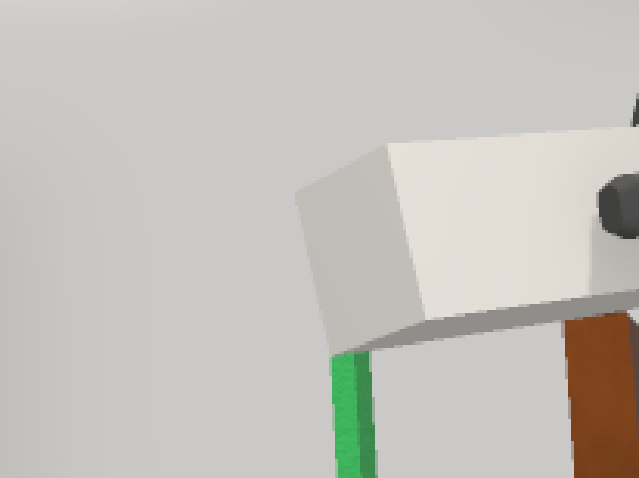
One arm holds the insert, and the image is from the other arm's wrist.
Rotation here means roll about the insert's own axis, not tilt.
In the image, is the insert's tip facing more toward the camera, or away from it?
Toward
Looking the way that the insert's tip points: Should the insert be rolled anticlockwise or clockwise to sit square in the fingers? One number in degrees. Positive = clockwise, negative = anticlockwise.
-5
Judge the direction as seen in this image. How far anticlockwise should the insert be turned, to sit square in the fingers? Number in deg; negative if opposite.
-5
